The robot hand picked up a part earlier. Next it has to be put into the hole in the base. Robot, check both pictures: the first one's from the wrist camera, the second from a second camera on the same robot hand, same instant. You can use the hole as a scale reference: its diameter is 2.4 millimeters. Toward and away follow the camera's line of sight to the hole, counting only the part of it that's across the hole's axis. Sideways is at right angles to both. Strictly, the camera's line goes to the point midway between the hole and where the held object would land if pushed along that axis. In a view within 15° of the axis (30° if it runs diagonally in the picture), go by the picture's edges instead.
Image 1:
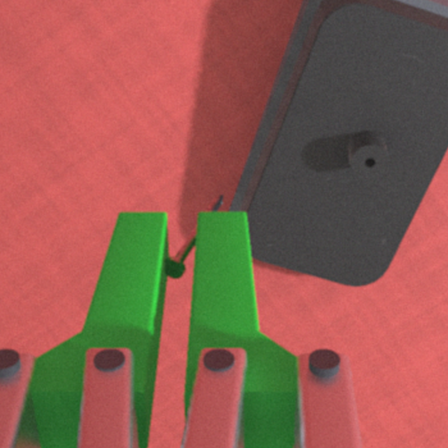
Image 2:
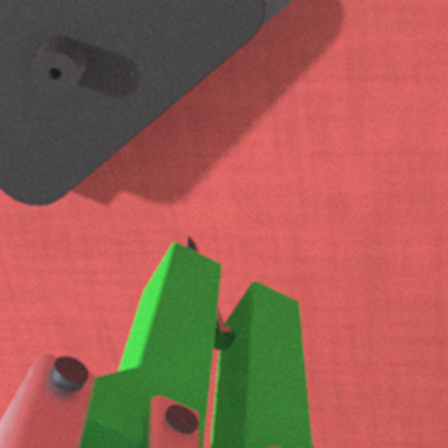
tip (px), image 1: (222, 193)
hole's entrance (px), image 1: (370, 162)
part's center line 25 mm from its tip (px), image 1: (176, 263)
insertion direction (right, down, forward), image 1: [0.00, -0.52, 0.85]
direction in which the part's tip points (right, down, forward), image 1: [0.31, -0.53, 0.79]
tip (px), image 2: (188, 236)
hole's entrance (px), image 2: (55, 73)
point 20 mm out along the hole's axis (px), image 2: (32, 122)
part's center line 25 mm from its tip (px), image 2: (221, 333)
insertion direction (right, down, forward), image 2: [0.02, -0.57, 0.82]
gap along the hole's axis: 2.27 cm
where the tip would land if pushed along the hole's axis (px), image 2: (199, 173)
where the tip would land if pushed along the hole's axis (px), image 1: (225, 143)

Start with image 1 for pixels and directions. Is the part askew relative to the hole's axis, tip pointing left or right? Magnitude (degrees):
right, 18°

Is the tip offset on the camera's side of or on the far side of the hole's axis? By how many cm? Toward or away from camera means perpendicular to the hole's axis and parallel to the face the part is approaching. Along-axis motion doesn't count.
camera's side, 0.85 cm

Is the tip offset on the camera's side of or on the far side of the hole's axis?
camera's side

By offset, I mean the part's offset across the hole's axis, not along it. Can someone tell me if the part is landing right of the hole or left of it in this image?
It's landing left of it.

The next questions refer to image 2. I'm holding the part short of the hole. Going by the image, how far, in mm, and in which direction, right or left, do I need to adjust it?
30.7 mm, left

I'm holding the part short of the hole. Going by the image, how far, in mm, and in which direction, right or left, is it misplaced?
30.7 mm, right
